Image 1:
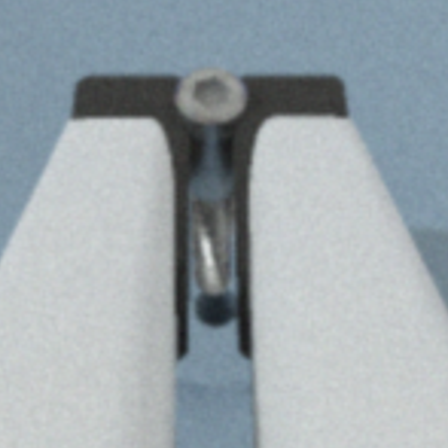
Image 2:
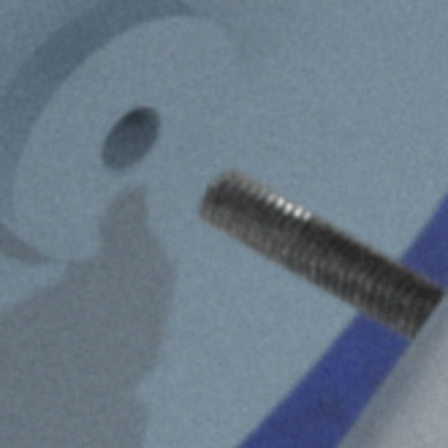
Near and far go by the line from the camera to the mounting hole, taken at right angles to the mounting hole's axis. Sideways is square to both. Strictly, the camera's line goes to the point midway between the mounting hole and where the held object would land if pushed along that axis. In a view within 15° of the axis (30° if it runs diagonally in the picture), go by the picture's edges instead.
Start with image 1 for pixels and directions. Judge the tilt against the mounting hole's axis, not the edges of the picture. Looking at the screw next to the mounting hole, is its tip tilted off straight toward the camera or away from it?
Its tip is tilted off toward the camera.
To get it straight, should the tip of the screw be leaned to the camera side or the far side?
Lean it 8° to the far side.
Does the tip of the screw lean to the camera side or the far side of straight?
It leans to the camera side, by 8°.
